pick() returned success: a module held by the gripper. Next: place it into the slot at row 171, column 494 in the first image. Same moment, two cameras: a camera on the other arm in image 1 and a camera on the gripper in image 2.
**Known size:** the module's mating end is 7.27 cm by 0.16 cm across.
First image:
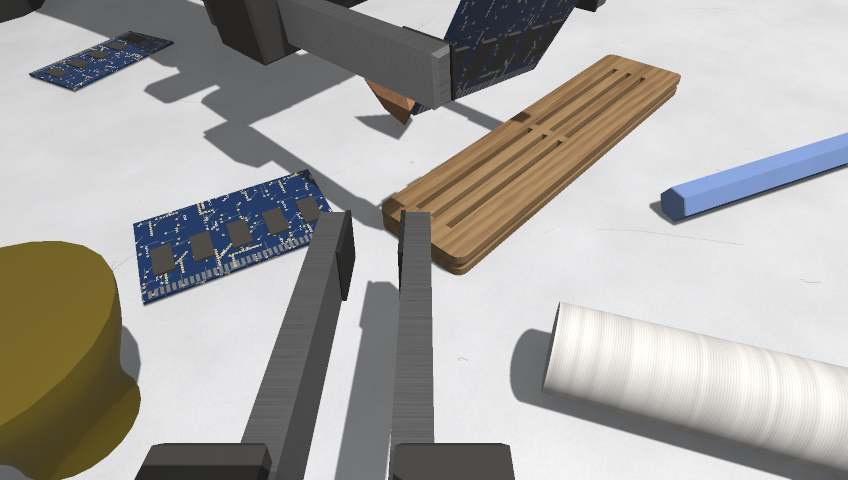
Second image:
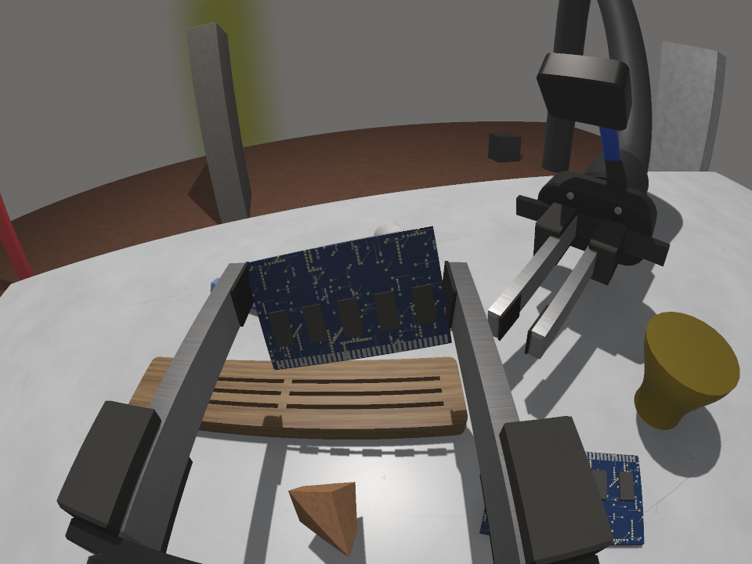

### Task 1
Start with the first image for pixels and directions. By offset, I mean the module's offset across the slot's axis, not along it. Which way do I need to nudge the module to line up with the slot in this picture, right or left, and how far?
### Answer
Right, 7.7 mm

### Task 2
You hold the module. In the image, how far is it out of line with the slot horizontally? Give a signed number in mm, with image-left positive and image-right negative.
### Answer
+7.7 mm

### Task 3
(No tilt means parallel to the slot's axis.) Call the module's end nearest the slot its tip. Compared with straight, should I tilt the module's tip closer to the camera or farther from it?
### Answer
Closer to the camera.

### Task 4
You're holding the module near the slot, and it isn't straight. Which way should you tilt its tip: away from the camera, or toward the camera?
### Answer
toward

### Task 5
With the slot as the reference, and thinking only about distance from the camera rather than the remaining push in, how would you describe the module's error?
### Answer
Further from the camera than the target

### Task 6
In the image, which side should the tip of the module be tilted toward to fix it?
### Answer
Right

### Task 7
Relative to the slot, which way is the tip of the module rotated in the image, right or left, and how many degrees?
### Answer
Left, 24 degrees

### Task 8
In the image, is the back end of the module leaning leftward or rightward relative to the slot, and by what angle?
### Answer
Rightward, 24°
